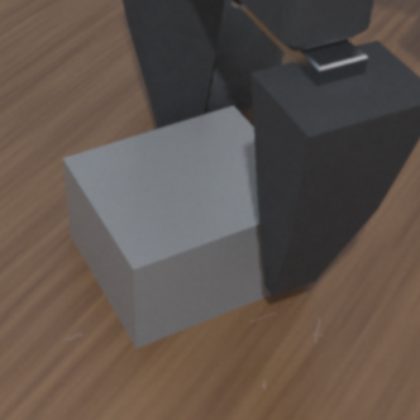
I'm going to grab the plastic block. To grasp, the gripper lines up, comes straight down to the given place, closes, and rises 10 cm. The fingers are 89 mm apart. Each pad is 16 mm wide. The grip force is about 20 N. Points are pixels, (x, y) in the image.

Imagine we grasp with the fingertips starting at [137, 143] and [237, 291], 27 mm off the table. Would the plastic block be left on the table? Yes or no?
No
